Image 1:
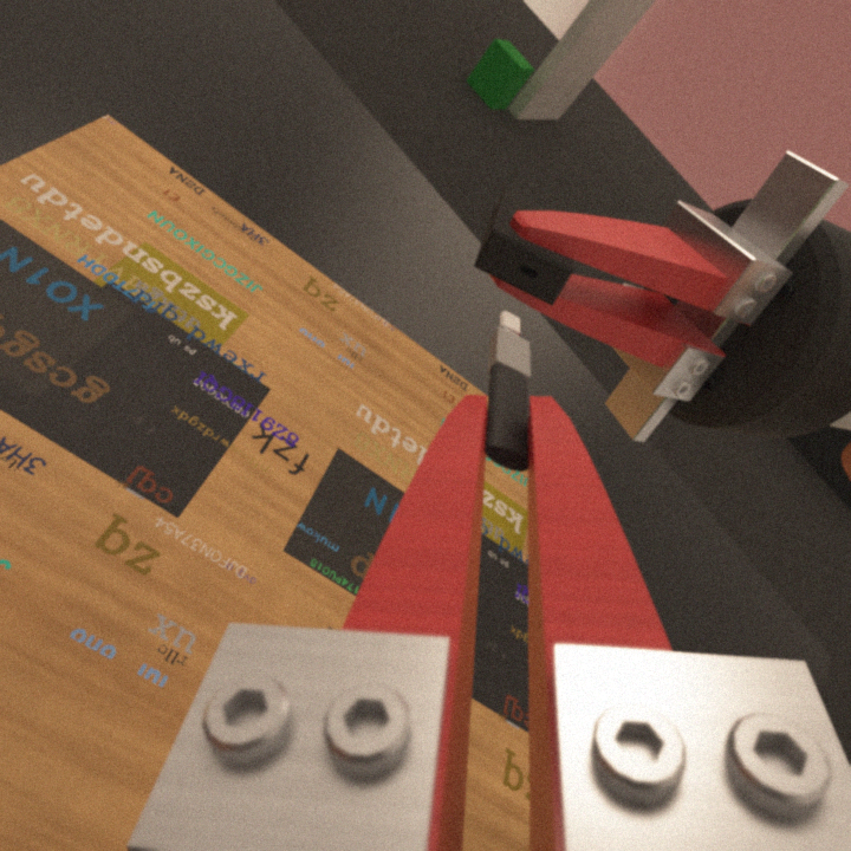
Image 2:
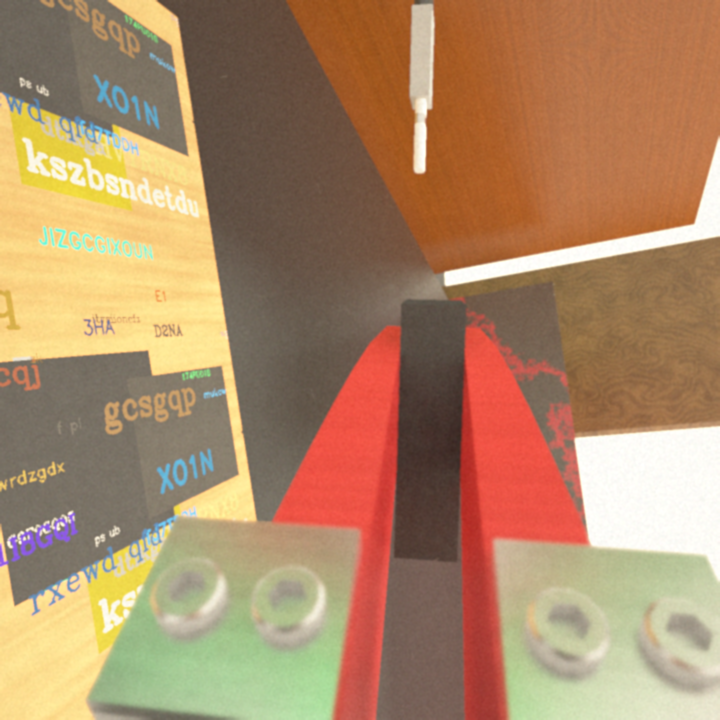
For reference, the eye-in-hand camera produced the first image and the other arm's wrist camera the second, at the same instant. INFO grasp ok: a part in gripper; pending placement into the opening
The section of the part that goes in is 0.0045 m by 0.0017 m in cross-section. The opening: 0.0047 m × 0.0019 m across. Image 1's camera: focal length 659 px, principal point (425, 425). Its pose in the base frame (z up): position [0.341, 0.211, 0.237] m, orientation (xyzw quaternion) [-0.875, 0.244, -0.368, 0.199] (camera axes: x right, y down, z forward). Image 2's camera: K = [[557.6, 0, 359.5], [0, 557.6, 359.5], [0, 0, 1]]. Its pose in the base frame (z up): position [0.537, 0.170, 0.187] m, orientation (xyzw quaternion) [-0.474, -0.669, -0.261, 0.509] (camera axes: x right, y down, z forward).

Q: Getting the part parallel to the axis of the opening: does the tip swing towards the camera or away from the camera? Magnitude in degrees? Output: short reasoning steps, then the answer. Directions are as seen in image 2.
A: Tip at (419, 170)
20 mm back along its center line: (422, 51)
If it were straight, that would be at (422, 54)
The difference has a component of 2.9 px towards the camera
At about 2.72 px/mm, that's 2.9 / 2.72 = 1.1 mm
Its tail end leans asin(1.1 / 20) = 3° that way, so its tip points away from the camera
=> towards, 3 degrees
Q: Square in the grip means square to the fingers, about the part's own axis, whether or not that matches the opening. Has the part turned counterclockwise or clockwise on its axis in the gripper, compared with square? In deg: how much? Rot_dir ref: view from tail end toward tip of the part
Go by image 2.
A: clockwise, 29 degrees
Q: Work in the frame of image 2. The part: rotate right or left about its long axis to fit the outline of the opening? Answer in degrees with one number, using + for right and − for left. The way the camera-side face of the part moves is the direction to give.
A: 2
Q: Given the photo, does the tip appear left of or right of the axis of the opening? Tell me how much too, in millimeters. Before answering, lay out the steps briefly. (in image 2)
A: Tip at (419, 170), opening at (433, 301)
Gap along the axis ≈ 23.3 mm
Pushed straight in, it lands at (415, 301)
Its miss has a component of 18.0 px left
Scale that way ≈ 5.59 px/mm
Offset = 18.0 / 5.59 = 3.2 mm
=> left, 3.2 mm
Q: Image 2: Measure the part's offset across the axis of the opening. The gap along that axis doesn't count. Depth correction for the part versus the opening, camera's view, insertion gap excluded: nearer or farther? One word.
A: nearer
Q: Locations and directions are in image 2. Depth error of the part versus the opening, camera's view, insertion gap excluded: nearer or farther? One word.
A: farther
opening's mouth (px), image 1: (528, 272)
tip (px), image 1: (510, 317)
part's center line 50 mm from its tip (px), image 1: (506, 451)
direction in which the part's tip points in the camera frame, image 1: [0.12, -0.54, 0.83]
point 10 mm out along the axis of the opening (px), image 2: (435, 244)
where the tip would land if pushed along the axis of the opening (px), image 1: (516, 280)
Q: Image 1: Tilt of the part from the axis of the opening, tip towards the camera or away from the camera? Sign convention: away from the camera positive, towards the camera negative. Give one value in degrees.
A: -1
